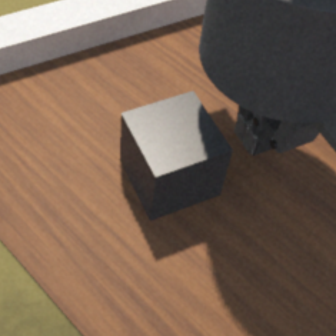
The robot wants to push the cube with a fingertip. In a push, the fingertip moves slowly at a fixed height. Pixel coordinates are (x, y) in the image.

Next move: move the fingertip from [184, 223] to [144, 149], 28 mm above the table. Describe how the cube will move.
It slides, and turns clockwise by about 35° (seen from above).
